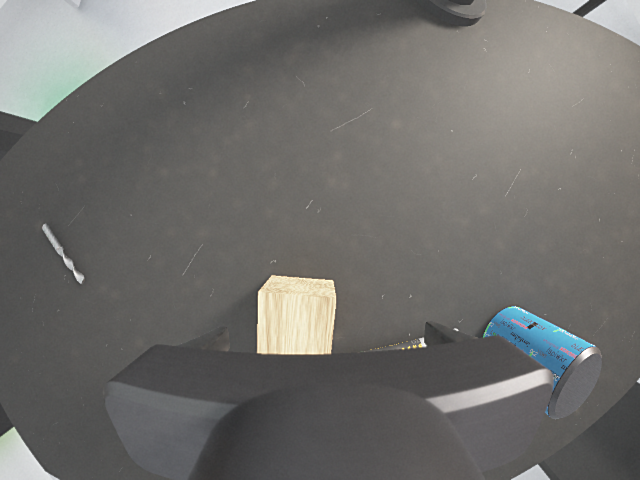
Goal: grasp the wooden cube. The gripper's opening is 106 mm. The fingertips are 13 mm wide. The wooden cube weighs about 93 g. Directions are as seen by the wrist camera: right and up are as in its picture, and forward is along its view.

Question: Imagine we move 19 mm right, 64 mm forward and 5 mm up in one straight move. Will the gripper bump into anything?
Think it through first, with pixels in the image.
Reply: Path of the gripper's tip: [327, 338] to [350, 301]
Height above the table: 102 mm to 38 mm
After 50 mm, a finger hits the wooden cube at [265, 316].
Answer: Yes.
